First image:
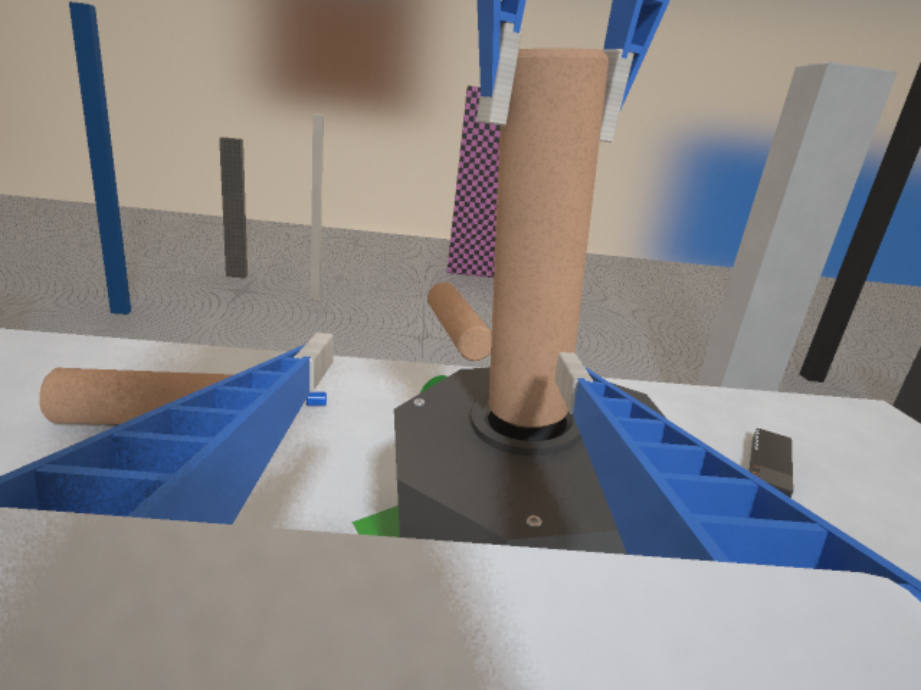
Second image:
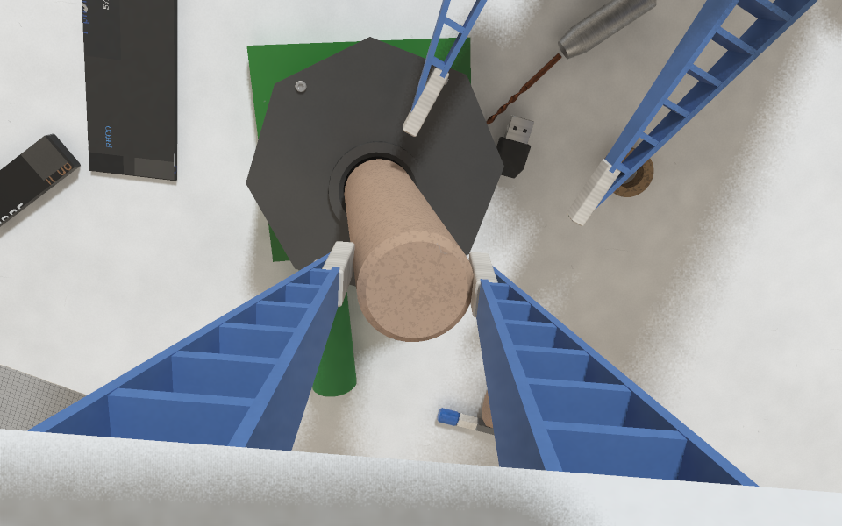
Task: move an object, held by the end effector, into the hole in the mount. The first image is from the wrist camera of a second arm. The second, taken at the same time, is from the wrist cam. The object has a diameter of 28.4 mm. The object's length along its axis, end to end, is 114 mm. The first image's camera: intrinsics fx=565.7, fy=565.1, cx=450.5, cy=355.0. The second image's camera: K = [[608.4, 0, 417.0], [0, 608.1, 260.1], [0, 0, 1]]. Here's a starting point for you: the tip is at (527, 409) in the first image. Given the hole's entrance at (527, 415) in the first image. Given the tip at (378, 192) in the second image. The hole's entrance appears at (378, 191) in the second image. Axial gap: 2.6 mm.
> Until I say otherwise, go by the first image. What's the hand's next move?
It's lined up and straight, so guide it straight in.
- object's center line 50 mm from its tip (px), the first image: (538, 276)
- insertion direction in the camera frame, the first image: [0.00, 0.89, 0.45]
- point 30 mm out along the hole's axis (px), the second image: (384, 208)
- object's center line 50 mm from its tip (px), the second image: (390, 223)
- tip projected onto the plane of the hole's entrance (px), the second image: (378, 191)
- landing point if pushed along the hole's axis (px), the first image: (527, 415)
